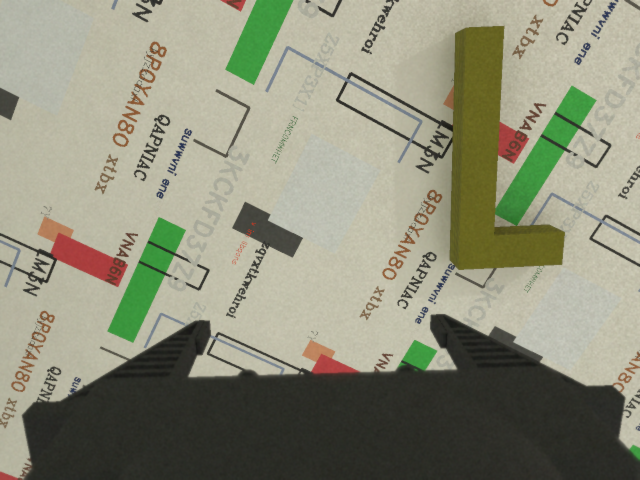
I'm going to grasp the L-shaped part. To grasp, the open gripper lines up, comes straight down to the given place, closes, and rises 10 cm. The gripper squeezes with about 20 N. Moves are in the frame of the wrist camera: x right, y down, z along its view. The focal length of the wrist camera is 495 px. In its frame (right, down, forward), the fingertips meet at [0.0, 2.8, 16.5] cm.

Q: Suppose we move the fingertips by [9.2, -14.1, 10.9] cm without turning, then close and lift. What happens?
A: It's held firmly, and lifts cleanly.

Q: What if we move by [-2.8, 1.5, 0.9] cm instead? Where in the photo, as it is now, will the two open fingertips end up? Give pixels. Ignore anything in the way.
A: [136, 366] and [345, 360]

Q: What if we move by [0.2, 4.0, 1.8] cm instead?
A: [226, 426] and [423, 420]

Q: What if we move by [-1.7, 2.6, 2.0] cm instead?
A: [177, 387] and [373, 382]

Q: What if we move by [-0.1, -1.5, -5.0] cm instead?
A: [157, 299] and [471, 291]
